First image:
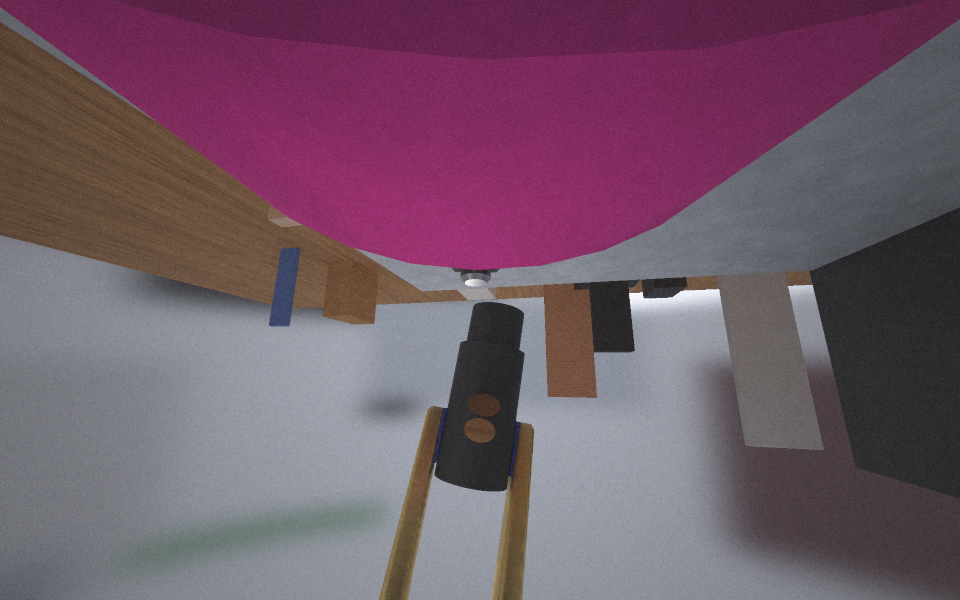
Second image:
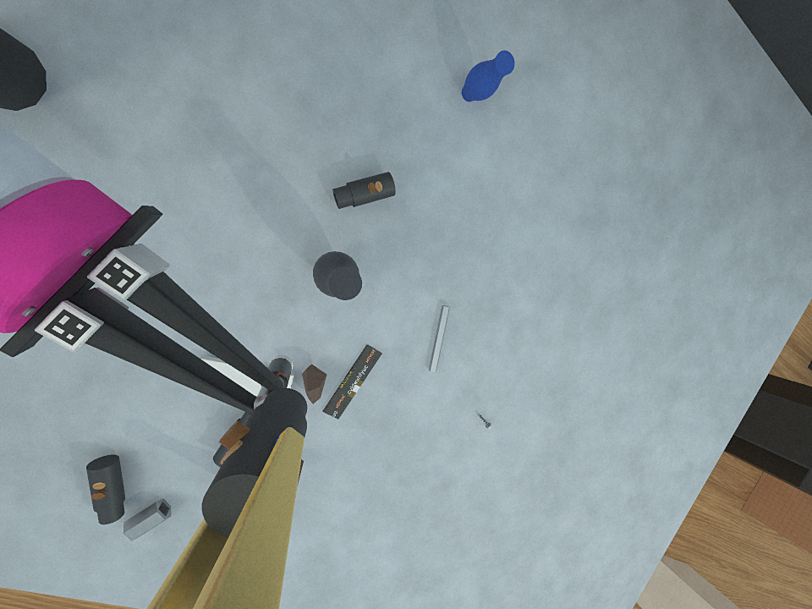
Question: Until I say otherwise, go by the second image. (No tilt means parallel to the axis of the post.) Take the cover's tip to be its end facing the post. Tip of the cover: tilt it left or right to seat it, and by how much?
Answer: Left by 4°

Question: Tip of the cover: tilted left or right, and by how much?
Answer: Right by 4°

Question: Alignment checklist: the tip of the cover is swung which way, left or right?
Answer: right

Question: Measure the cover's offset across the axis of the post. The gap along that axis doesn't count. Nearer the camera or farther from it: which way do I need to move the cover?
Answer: Farther from it.

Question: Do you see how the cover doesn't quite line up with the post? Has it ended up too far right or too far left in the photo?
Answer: It's ended up too far right.

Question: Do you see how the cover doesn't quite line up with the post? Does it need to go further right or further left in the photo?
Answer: It needs to go further left.

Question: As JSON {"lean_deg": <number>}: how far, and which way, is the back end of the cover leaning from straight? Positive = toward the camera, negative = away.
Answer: {"lean_deg": -8}

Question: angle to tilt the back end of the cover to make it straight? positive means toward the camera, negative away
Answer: +8°

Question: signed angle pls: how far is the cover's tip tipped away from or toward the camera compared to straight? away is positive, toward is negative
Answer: -8°
